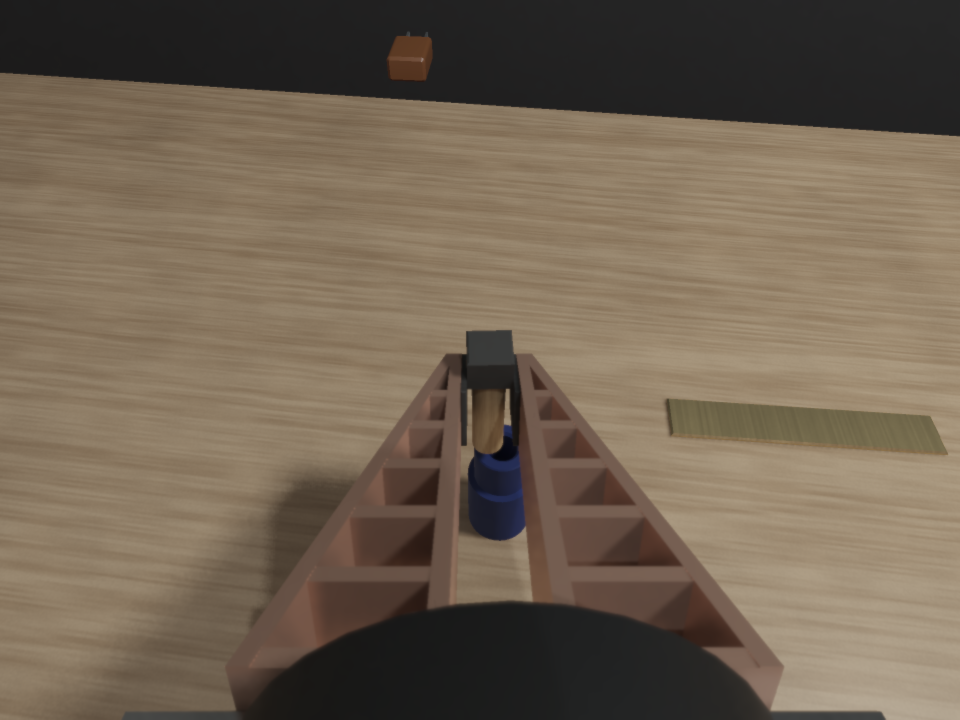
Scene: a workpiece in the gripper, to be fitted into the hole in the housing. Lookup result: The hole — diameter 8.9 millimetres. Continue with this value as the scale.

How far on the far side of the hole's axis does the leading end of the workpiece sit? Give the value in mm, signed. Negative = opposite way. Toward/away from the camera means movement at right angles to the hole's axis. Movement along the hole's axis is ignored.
-3.1

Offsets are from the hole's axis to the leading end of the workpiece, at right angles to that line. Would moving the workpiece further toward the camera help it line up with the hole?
No

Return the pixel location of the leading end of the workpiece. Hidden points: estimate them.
(487, 442)

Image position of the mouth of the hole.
(502, 446)

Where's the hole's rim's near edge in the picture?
(501, 459)

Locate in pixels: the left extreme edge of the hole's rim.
(486, 445)

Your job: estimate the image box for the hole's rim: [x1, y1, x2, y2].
[487, 433, 517, 459]

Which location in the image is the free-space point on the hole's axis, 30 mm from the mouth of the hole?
(506, 381)

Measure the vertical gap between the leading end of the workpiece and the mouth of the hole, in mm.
6.5 mm

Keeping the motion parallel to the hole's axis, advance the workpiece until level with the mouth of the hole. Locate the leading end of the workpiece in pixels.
(487, 455)

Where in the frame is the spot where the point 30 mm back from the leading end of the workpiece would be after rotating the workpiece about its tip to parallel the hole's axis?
(489, 373)
